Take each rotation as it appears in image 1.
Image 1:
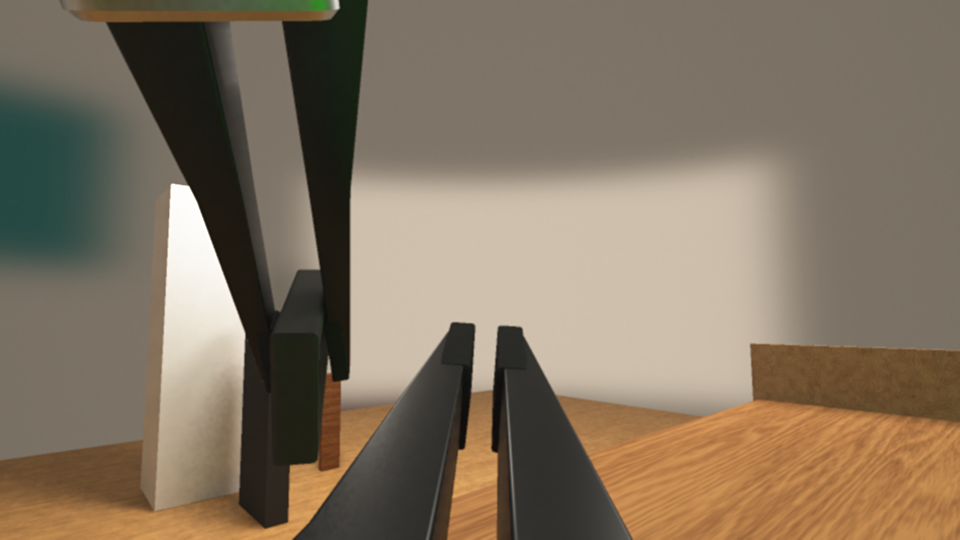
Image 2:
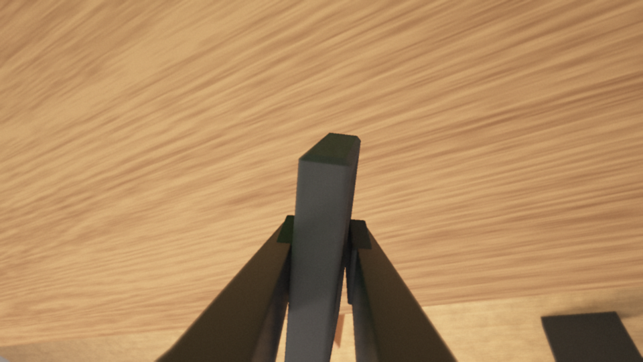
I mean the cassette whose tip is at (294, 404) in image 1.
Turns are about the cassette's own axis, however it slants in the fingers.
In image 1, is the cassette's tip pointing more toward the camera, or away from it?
Toward

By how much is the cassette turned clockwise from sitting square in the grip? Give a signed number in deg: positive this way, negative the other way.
8
